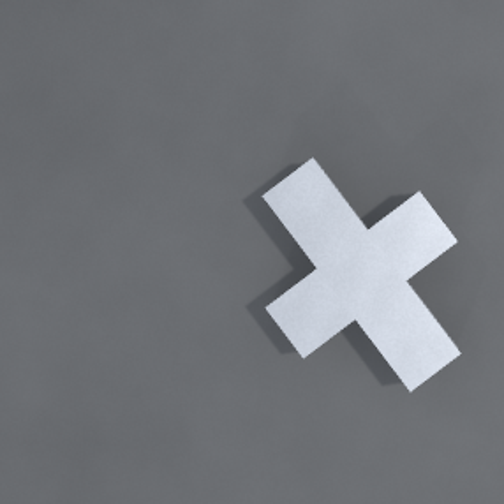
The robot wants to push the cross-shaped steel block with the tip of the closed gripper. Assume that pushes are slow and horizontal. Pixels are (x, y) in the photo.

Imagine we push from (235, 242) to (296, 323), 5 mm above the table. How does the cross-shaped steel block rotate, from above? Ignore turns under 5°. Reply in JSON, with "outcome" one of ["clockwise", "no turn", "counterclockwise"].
{"outcome": "counterclockwise"}
